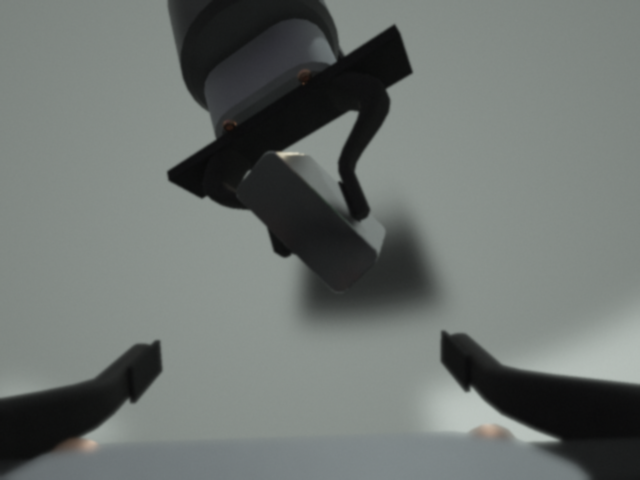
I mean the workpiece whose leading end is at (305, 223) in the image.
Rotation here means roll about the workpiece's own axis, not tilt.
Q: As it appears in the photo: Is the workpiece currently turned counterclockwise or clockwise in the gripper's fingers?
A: counterclockwise

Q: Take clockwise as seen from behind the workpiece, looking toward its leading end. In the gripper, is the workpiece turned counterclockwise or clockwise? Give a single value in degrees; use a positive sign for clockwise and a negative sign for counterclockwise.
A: 18.9

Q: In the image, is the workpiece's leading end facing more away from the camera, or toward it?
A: toward
